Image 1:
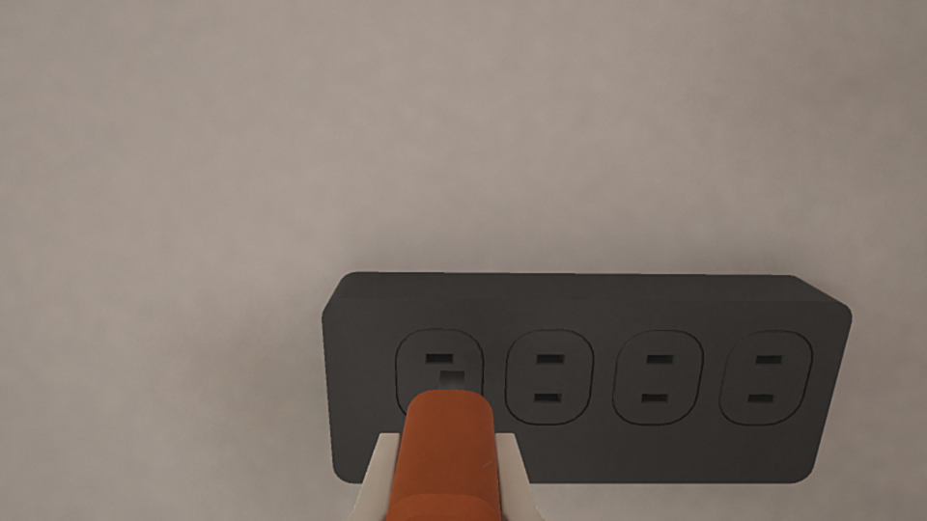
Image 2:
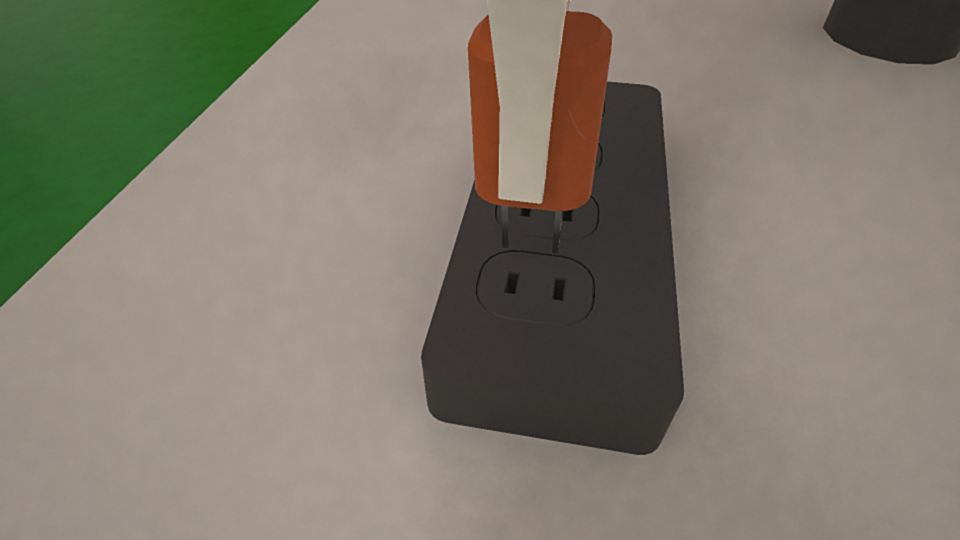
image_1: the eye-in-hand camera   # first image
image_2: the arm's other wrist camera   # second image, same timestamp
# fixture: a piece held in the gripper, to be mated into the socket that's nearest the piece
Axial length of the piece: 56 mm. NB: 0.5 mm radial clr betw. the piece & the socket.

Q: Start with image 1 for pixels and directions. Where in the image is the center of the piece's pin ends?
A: [452, 394]
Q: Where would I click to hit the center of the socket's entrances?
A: [439, 378]
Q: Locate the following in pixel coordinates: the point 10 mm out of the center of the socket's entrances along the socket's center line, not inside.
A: [438, 397]
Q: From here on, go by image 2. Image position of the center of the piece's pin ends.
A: [531, 242]
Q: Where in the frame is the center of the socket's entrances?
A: [535, 285]
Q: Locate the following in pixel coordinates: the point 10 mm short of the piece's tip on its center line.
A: [532, 213]
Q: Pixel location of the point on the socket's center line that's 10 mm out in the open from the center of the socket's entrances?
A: [538, 259]
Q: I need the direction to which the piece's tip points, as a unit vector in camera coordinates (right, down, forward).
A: [0.04, 0.67, 0.74]
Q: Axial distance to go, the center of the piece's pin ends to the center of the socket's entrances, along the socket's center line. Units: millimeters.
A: 12 mm
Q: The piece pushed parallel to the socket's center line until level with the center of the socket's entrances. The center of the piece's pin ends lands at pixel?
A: [528, 274]
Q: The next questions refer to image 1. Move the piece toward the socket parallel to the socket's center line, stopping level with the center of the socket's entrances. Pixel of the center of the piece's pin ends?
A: [452, 371]
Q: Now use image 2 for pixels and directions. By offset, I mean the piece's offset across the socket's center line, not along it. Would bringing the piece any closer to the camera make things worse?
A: No
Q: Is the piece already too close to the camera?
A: No
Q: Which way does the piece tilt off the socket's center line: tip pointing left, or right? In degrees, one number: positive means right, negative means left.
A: 2
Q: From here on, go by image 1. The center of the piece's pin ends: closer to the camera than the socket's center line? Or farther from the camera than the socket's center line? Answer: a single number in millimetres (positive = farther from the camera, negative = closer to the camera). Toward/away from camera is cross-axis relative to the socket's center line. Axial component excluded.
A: -2
